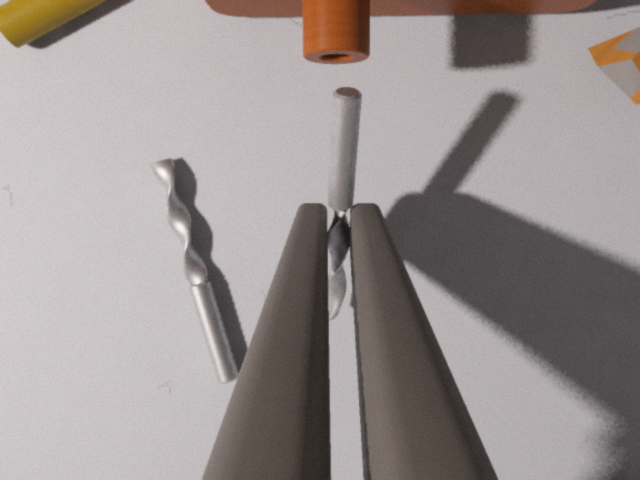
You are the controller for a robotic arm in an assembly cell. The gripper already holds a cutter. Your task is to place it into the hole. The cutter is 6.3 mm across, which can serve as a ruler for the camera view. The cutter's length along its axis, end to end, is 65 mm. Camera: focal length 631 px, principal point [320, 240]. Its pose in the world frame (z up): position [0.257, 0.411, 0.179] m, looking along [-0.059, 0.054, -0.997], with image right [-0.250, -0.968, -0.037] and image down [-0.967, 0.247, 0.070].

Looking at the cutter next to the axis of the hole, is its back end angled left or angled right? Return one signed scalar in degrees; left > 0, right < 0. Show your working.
Leading end at [347, 91]
50 mm back along its center line: [335, 271]
If it were straight, that would be at [347, 321]
The difference has a component of 11.6 px left
At about 4.15 px/mm, that's 11.6 / 4.15 = 2.8 mm
Its back end leans asin(2.8 / 50) = 3° that way, so its leading end points right
=> +3
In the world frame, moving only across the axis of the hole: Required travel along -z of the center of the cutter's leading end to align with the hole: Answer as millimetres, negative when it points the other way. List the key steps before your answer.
Move right ≈ -2.4 mm, along [-0.25, -0.97, 0.00]
Move farther from the camera ≈ 1.9 mm, along [0.00, 0.00, -1.00]
z: -2.4 × 0.0 + 1.9 × -1.0 = -1.9 mm
=> +1.9
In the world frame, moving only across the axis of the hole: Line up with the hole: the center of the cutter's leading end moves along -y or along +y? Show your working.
Move right ≈ -2.4 mm, along [-0.25, -0.97, 0.00]
Move farther from the camera ≈ 1.9 mm, along [0.00, 0.00, -1.00]
y: -2.4 × -0.97 + 1.9 × 0.0 = 2.3 mm
=> +y
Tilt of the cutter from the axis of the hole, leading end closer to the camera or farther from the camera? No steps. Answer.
closer
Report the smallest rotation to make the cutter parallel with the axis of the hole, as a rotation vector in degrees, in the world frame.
[8, 31, 3]
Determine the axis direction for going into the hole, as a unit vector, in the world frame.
[0.97, -0.25, 0.00]
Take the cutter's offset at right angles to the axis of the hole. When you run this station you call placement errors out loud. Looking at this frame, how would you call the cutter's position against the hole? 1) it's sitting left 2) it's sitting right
2
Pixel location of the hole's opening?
[336, 57]
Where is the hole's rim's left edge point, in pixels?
[320, 57]
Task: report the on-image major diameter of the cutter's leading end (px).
23 px
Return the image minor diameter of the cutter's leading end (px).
9 px
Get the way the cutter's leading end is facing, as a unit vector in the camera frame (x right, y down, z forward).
[0.04, -0.80, -0.60]
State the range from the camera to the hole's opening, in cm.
14.3 cm
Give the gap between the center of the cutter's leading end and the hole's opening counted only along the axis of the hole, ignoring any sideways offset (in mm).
7.6 mm
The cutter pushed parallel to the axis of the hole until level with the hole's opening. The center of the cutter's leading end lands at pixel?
[347, 55]
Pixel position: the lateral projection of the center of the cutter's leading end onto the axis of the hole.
[336, 93]
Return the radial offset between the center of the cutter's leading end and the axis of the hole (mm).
3.1 mm
